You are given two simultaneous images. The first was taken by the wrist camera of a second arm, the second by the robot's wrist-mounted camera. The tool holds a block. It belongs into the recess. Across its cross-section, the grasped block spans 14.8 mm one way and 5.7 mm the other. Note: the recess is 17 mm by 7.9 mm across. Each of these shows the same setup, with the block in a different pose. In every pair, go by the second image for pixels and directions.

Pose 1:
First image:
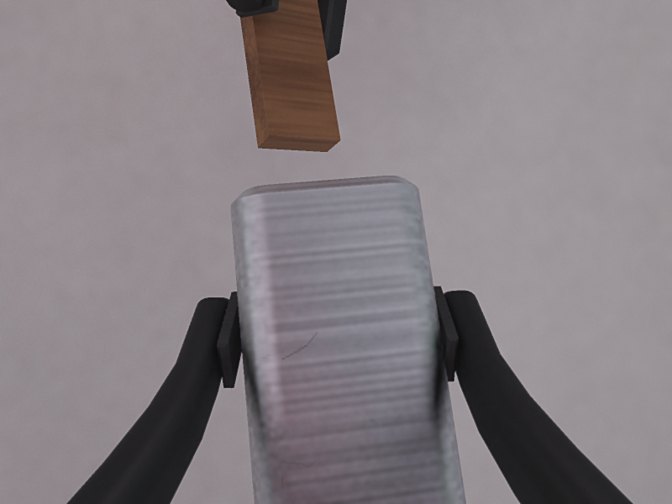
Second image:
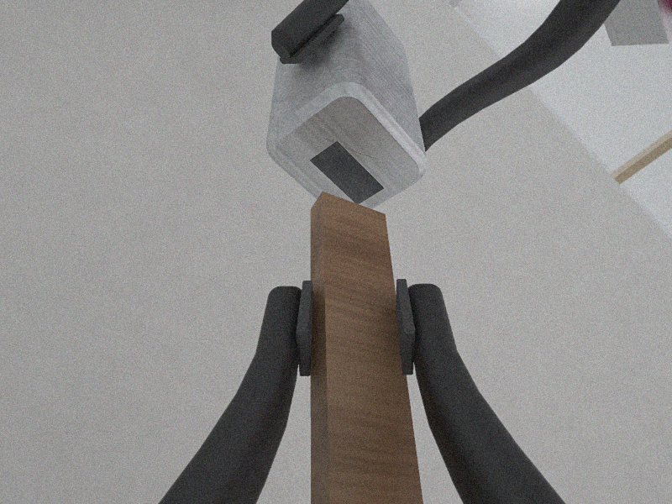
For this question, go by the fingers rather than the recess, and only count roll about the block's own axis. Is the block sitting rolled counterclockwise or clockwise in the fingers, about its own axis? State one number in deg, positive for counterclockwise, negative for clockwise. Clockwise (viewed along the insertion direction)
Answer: -29
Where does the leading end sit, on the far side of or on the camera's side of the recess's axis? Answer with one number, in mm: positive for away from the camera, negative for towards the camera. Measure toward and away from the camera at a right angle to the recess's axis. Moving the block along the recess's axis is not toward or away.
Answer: 0.2
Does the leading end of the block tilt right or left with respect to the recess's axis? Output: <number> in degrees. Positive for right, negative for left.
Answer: -1
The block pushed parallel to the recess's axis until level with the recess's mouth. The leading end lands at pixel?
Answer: (346, 175)
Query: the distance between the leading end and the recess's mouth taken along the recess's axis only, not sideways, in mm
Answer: 12.2 mm

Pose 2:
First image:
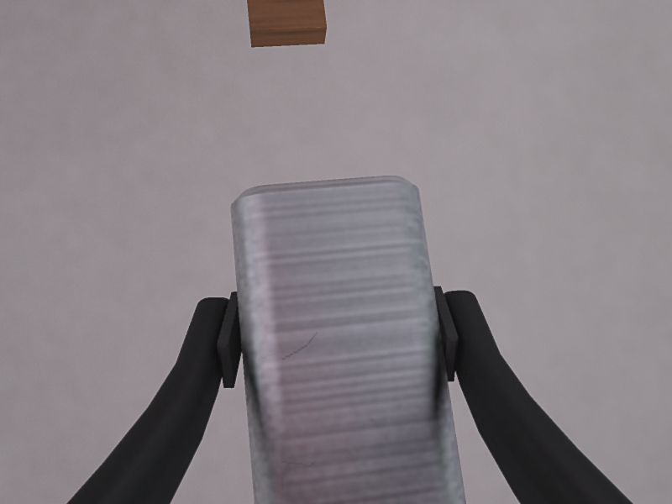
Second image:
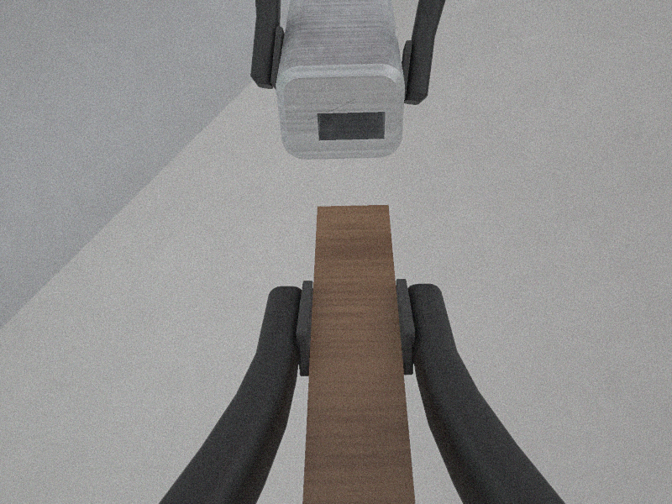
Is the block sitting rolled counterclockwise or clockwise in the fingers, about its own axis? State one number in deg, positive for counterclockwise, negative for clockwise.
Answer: 0
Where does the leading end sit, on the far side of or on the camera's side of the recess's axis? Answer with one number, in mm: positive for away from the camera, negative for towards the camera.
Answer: 0.0
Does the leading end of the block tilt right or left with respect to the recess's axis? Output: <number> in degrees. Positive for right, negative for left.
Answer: 0
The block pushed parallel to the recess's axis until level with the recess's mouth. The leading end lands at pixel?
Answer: (351, 126)
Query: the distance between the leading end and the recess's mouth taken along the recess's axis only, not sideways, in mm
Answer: 34.5 mm

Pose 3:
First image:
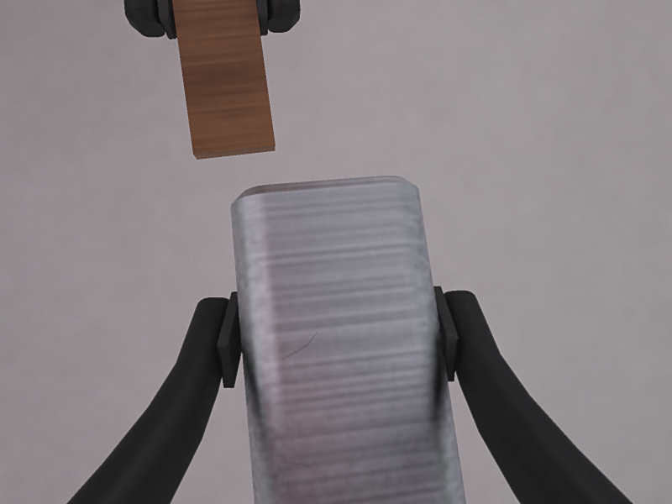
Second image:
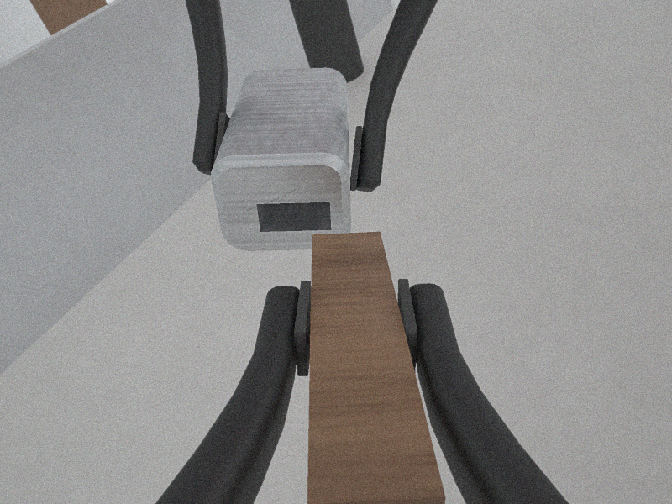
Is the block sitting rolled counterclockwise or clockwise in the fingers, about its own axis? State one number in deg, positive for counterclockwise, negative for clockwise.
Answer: 0
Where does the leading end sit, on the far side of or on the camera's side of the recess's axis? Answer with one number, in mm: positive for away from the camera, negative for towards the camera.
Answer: -1.2
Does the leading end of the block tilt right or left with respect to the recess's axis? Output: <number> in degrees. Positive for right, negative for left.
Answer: -1
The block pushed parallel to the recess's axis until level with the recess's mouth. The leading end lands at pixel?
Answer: (345, 215)
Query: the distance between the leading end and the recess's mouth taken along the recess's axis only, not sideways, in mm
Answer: 11.3 mm

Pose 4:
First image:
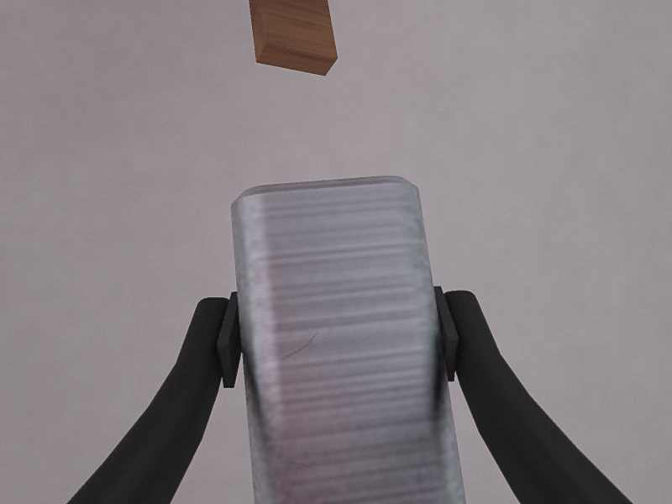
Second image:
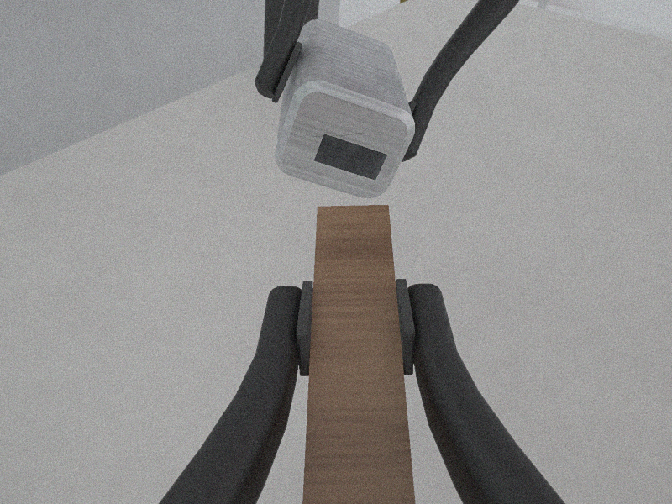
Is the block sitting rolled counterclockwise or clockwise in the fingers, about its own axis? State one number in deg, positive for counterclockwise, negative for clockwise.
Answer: 0
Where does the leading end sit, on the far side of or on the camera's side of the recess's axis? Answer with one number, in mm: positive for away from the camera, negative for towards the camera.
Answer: -1.5
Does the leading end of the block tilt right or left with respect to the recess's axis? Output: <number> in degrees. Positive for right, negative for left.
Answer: 2
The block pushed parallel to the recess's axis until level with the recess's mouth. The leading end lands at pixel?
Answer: (347, 152)
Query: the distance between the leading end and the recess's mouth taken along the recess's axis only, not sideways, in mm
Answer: 28.8 mm
